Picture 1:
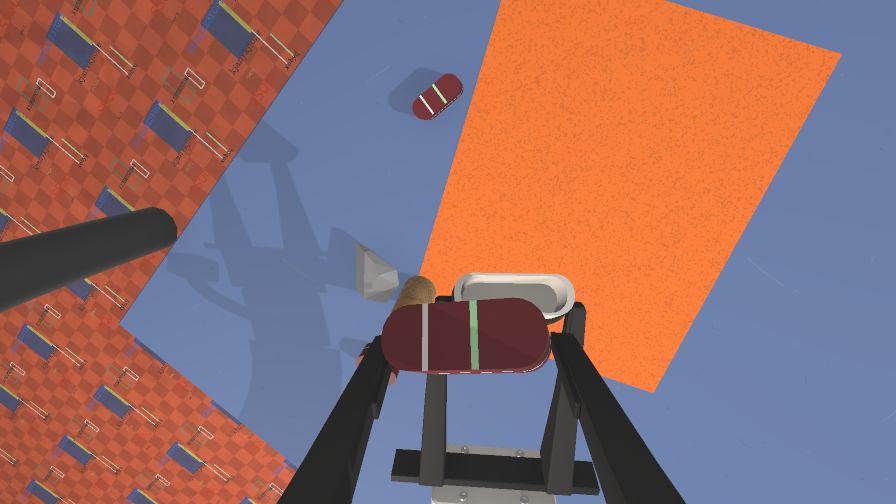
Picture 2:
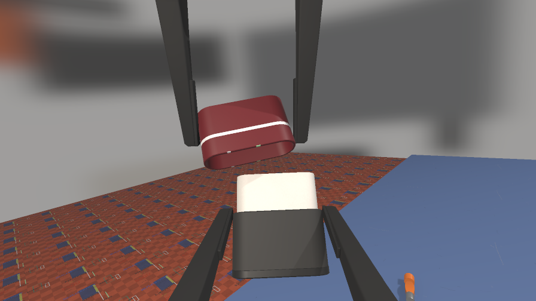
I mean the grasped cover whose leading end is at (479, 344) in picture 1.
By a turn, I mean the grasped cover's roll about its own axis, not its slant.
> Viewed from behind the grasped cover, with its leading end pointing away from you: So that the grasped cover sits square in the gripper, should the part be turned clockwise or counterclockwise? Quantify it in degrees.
0°

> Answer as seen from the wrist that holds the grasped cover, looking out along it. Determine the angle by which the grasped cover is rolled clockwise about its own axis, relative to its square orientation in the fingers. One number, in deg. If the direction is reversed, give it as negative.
0
